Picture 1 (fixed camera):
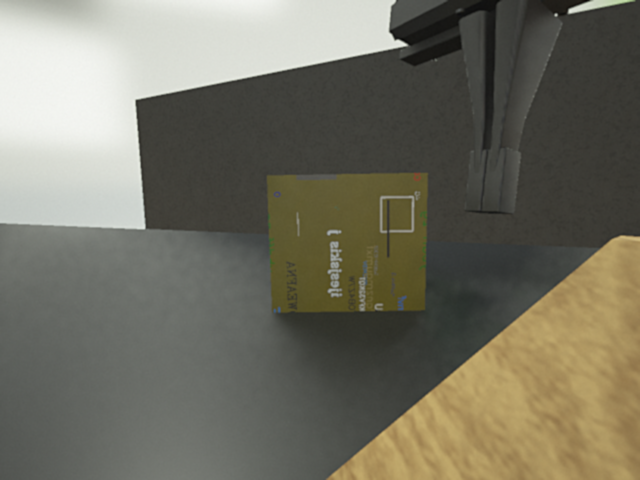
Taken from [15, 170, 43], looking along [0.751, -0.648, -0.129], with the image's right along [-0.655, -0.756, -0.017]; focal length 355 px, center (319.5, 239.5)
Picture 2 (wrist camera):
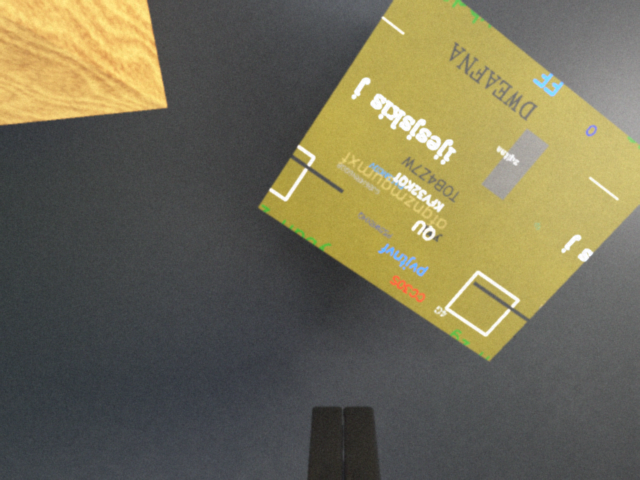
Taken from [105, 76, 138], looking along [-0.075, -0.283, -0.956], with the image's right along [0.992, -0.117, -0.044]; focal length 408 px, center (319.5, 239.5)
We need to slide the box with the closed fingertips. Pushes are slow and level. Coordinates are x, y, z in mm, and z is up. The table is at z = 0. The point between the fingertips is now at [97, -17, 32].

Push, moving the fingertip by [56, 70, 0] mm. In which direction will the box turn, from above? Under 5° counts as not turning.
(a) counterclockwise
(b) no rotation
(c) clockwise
a

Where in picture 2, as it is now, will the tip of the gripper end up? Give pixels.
[531, 186]

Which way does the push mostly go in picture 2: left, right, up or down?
up

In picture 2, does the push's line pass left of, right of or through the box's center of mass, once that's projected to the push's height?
Right of it
